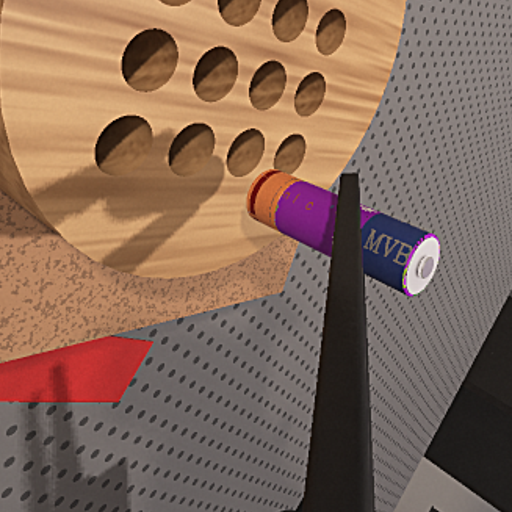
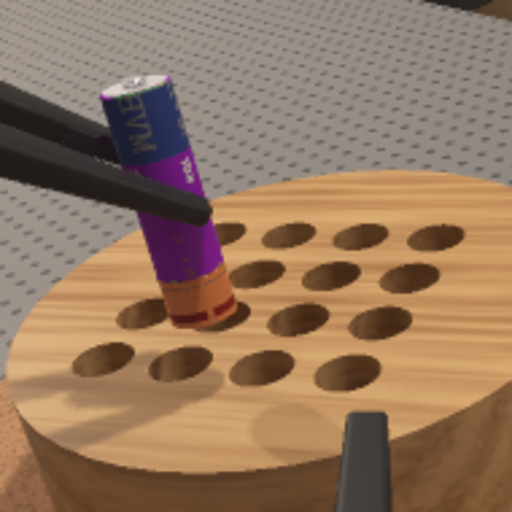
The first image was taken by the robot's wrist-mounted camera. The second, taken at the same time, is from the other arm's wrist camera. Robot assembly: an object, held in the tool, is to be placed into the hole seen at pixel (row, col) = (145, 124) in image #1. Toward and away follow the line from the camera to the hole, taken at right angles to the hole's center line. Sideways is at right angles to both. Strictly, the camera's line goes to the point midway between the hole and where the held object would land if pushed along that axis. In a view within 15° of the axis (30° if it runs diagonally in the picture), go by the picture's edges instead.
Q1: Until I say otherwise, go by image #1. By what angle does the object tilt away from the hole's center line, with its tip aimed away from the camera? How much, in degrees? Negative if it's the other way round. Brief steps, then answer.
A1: If it were straight, the object would be seen about 54° from end-on
It's seen about 48° from end-on
Its tail end leans 54 - 48 = 6° toward the camera, so its tip points away from the camera
Final answer: 6

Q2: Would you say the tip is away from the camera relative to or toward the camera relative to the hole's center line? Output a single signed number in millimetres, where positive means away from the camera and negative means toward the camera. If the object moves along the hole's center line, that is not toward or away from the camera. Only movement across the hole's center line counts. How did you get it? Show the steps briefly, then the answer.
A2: Image #1: tip at [266, 194], hole at [124, 145]
Image #2: tip at [204, 315], hole at [103, 359]
Let g be the gap along the axis, d the offset away from image #1's camera, and s the offset downward in image #1
s ≈ -6.3 mm
In image #1 it looks 36.5 mm out along the axis: 0.66 g + 0.75 d + 0.02 s = 36.5
In image #2 it looks 2.4 mm out along the axis: 0.88 g - 0.41 d - 0.24 s = 2.4
Solving: g = 16.9 mm, d = 34.0 mm
Final answer: 34.0

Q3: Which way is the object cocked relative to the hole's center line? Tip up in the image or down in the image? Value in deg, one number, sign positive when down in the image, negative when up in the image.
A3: 3
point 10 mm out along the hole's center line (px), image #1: [151, 161]
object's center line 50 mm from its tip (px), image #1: [423, 265]
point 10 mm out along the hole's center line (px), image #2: [90, 322]
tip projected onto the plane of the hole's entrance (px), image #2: [223, 381]
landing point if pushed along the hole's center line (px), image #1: [223, 171]

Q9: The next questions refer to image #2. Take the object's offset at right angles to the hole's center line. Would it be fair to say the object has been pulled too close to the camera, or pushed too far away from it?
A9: pulled

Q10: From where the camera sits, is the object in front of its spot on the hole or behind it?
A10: in front
